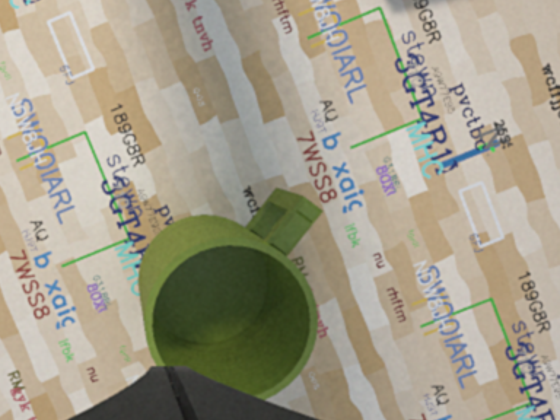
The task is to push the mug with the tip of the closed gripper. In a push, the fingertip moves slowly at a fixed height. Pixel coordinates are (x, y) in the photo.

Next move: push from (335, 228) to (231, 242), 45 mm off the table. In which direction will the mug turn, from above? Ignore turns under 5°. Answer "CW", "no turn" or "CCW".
CCW
